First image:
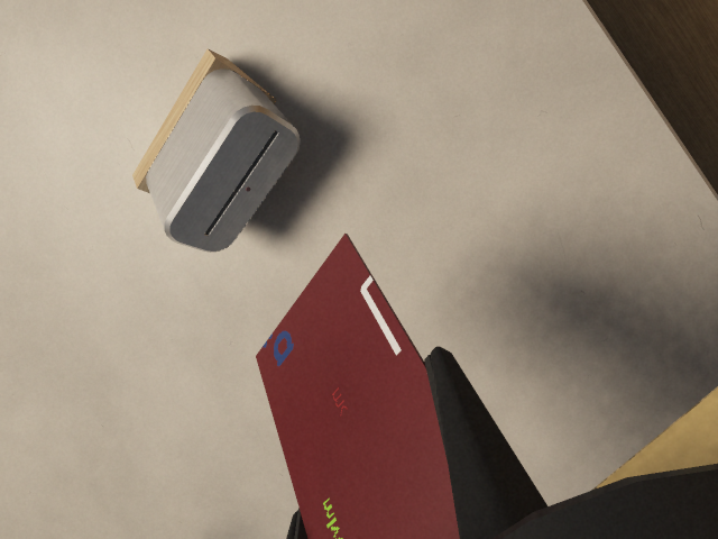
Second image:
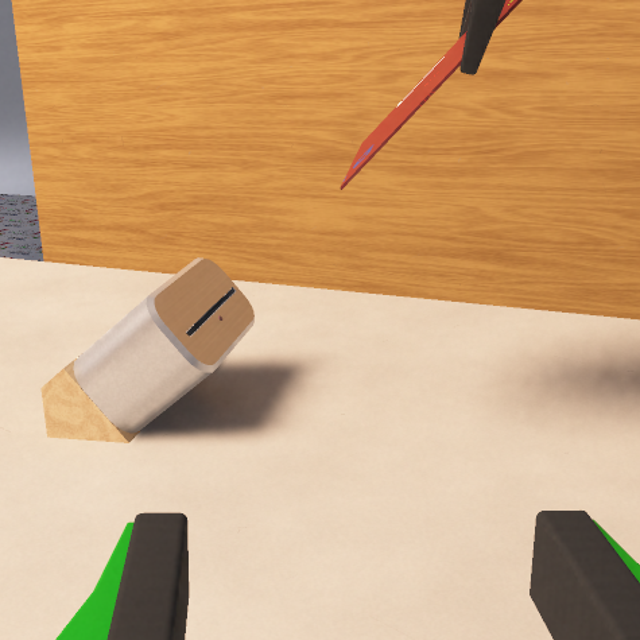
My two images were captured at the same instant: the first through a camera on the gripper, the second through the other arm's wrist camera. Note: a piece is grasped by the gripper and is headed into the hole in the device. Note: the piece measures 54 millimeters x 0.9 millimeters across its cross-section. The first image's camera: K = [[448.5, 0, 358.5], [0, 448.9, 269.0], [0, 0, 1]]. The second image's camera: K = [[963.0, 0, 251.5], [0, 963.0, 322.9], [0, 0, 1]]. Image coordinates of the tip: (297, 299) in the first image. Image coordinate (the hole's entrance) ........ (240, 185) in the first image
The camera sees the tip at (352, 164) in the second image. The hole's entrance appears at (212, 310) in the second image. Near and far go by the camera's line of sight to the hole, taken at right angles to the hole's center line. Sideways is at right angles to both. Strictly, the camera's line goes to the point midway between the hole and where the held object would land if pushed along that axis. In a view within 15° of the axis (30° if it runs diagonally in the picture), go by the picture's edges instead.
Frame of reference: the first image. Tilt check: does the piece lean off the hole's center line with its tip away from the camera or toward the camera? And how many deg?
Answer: Away, 4°
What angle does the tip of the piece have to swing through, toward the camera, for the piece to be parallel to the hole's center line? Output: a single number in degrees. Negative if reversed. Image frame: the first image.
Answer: 4
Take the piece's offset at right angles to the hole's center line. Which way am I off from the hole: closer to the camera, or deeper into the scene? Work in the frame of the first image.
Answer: Closer to the camera.
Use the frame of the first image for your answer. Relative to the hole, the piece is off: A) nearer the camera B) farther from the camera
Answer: A
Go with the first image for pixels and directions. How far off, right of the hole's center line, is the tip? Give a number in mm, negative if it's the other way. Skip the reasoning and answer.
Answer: -3.5
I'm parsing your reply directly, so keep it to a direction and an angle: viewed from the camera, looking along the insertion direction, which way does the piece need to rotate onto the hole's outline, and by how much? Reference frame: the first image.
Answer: clockwise 6°
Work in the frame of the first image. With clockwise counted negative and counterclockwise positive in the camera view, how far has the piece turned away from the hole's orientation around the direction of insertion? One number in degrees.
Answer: +6°
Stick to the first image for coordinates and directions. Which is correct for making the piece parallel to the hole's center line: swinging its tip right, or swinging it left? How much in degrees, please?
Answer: Left, 6°
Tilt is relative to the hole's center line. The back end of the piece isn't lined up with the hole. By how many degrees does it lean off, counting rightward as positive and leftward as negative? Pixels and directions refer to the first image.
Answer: -6°
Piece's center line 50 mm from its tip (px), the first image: (358, 445)
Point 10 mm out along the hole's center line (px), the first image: (248, 198)
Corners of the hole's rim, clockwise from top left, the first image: (274, 132), (277, 134), (209, 234), (205, 233)
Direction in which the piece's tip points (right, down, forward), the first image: [-0.38, -0.65, 0.66]
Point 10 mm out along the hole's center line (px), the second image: (232, 293)
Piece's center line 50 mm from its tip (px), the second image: (461, 49)
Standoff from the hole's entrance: 73.0 mm
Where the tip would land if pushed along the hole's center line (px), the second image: (200, 294)
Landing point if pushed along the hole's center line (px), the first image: (226, 178)
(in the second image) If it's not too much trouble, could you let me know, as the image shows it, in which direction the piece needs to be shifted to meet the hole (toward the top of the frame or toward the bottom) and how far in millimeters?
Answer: Toward the bottom of the frame, 7.2 mm
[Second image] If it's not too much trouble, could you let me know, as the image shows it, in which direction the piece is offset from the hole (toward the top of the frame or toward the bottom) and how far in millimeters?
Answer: Toward the top of the frame, 7.2 mm
